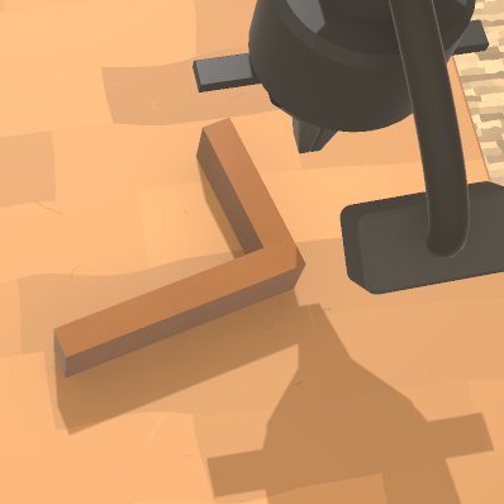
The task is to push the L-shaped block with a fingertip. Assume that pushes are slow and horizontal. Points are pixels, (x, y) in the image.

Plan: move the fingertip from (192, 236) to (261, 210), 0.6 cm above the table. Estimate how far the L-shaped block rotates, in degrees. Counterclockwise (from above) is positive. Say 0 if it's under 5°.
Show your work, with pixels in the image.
In the image, it goes mostly right.
The center of mass is at (201, 265). Projected to the push's height, it's at (199, 273).
The push's line passes above the center of mass.
Pushing right, above the center of mass, turns it clockwise.
Answer: -12
